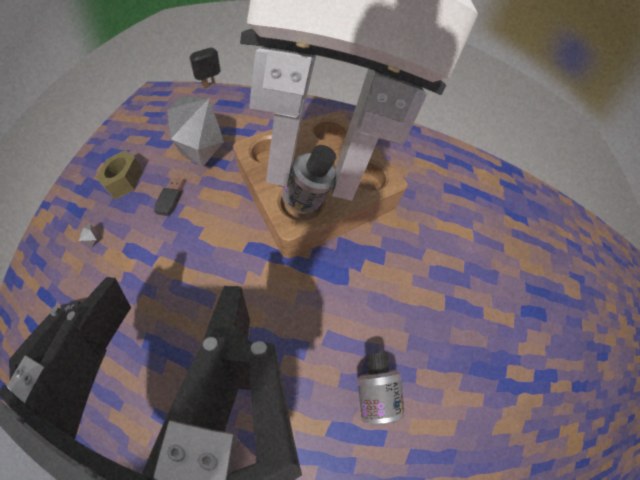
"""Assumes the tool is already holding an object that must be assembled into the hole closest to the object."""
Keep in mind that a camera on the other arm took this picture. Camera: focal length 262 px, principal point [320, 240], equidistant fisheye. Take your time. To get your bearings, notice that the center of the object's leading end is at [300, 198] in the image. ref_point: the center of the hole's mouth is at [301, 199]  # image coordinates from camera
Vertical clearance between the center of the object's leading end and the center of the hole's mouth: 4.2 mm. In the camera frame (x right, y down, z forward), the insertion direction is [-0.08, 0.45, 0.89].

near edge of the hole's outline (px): [301, 217]
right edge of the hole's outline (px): [322, 200]
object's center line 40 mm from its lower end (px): [323, 156]
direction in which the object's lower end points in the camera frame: [-0.35, 0.42, 0.84]
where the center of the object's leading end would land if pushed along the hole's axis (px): [300, 202]
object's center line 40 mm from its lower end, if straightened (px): [302, 152]
